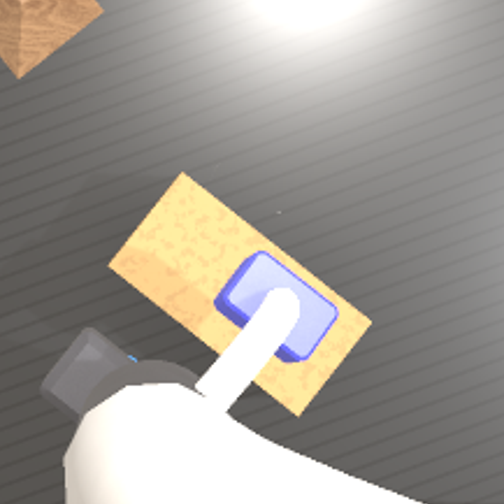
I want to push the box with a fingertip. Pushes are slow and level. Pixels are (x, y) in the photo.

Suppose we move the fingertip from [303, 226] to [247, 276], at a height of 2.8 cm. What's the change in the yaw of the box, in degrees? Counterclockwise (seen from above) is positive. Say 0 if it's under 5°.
0
